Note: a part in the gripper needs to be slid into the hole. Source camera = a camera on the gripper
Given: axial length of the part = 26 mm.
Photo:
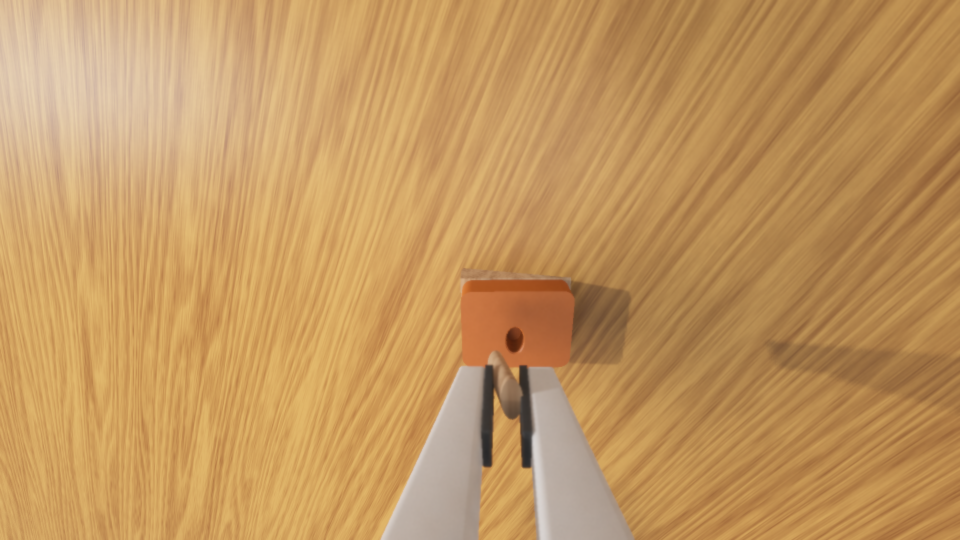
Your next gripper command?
Swing the part's rear end 9° to the left and 17° away from the viewer, pivoting on its leading end. Shift the part 7 mm to the right and 11 mm away from the viewer. Then slide it straight in.
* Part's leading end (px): (496, 366)
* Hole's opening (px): (515, 340)
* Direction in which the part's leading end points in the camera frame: [-0.11, -0.07, 0.99]
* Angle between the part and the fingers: 26°
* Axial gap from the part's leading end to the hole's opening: 31 mm
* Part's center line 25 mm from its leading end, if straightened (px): (498, 425)
